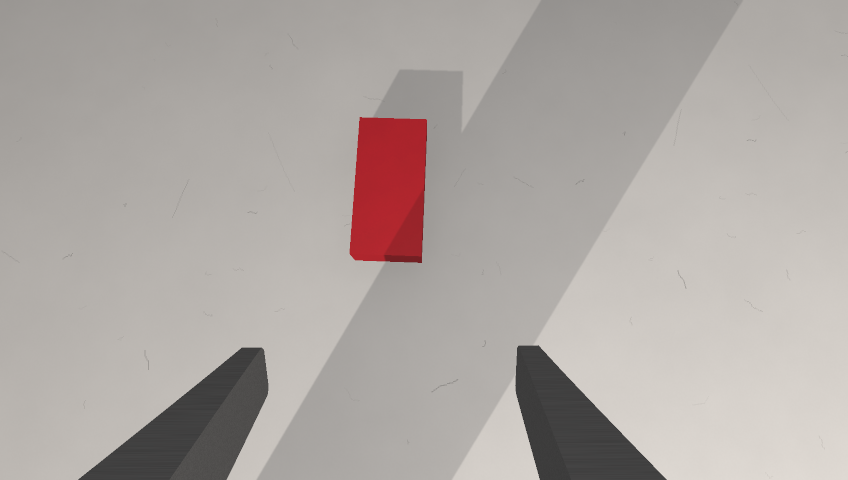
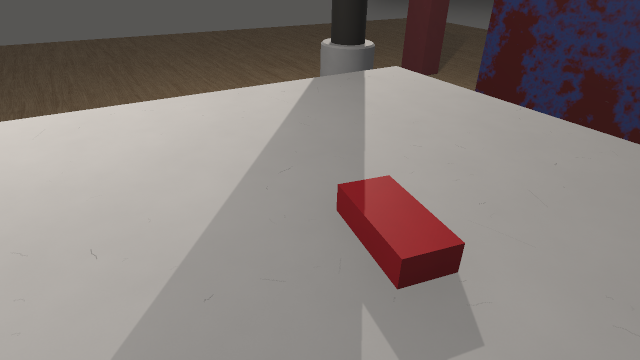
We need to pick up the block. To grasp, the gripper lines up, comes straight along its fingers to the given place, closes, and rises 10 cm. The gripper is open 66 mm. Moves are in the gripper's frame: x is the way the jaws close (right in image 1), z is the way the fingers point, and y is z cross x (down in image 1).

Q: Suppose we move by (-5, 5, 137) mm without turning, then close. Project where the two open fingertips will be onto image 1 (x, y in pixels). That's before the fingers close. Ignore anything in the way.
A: (338, 237) and (460, 235)

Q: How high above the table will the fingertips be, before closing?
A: 10 mm

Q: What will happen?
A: It's held firmly, and lifts cleanly.
